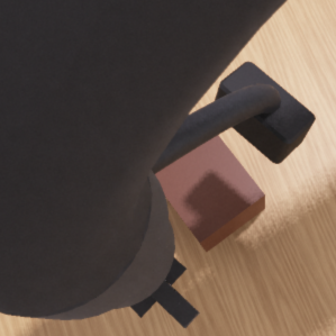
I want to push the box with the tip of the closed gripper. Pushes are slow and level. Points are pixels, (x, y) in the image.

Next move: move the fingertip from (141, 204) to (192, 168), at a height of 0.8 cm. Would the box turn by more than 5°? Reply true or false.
true

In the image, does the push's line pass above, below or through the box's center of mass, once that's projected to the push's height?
Above it

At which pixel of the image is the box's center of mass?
(208, 190)
